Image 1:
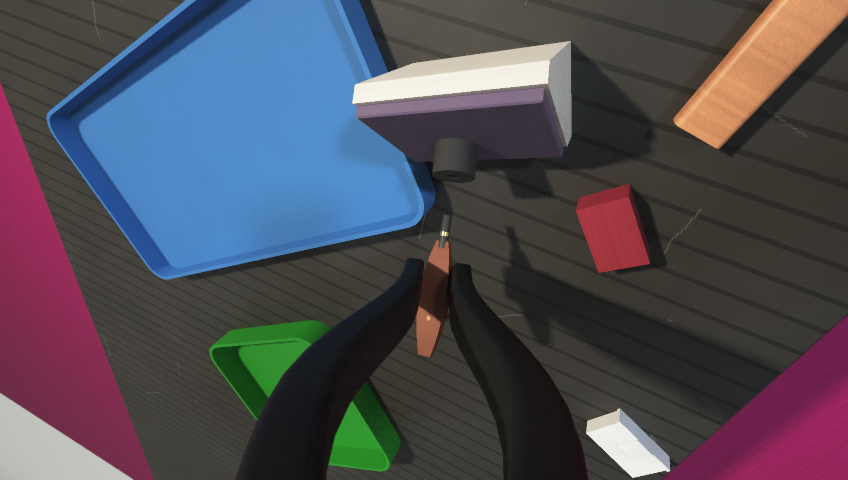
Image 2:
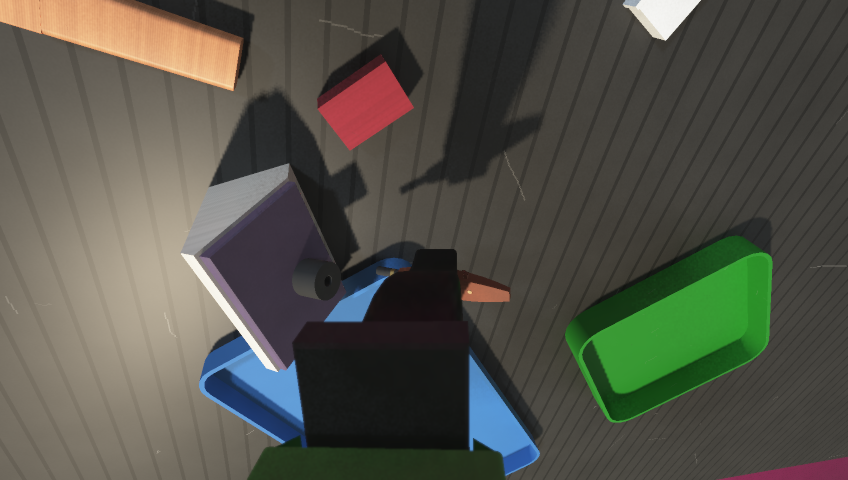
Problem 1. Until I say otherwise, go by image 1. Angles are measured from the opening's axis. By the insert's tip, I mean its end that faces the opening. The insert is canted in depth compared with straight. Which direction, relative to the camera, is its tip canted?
Toward the camera
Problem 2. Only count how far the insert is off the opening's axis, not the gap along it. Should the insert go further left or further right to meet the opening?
right
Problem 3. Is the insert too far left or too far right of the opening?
left
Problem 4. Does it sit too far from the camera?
Yes.
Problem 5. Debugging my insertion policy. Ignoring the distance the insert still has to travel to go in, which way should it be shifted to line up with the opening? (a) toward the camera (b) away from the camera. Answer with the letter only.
a
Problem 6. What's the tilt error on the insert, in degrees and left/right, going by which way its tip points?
3° right
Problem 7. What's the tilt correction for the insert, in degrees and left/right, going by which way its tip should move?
3° left
